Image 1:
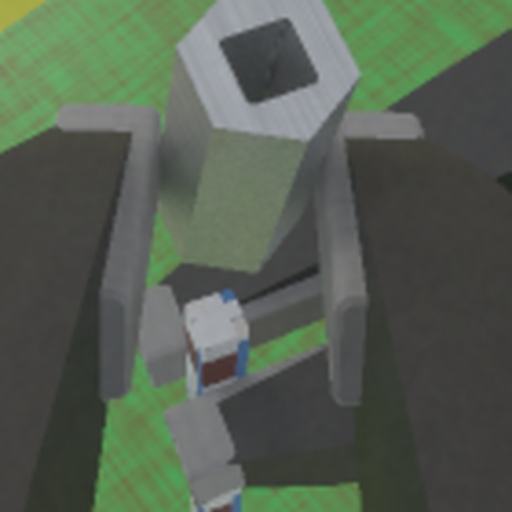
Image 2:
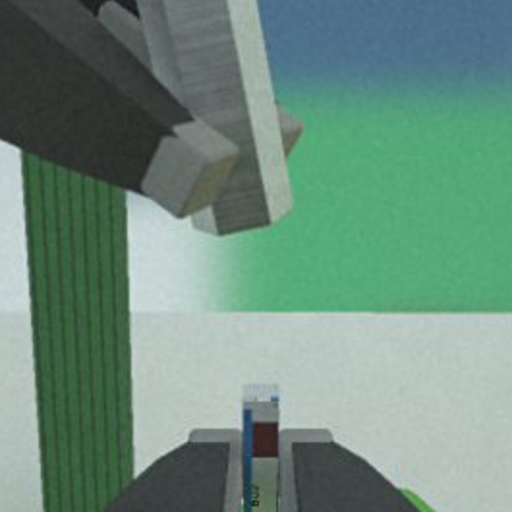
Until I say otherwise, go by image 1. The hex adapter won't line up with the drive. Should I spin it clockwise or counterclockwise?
Spin it 3° clockwise.
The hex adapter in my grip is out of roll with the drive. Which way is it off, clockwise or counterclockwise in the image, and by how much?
Counterclockwise, by 3°.
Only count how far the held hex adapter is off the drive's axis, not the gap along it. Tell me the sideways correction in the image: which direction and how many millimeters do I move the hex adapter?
Left, 1.0 mm
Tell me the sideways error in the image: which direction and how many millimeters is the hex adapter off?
Right, 1.0 mm
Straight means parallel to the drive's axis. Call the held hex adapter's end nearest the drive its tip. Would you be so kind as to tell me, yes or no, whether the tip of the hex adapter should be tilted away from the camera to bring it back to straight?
No
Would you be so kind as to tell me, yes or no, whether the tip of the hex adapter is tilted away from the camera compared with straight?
Yes
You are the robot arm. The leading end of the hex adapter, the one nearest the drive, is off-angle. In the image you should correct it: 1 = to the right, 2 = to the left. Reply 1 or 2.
1
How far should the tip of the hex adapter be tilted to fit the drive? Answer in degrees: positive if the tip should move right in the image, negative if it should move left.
+6°
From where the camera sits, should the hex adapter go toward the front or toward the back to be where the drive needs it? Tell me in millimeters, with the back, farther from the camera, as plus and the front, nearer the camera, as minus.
+2.5 mm
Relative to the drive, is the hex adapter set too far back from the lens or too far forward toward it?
Too far forward toward the lens, 2.5 mm.
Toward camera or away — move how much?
2.5 mm away from the camera.
